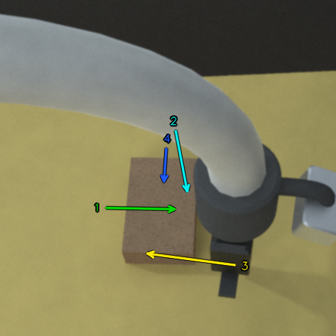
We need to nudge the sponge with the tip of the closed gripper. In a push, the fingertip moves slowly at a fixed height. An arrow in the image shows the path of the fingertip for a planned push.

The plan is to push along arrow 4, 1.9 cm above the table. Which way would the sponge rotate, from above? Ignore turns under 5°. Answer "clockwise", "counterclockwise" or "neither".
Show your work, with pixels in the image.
The push goes from [166, 148] to [163, 181].
In the image, it goes mostly down.
The center of mass is at [162, 210].
The push's line passes through the center of mass.
Pushing down, through the center of mass, slides it with almost no turn.
Answer: neither
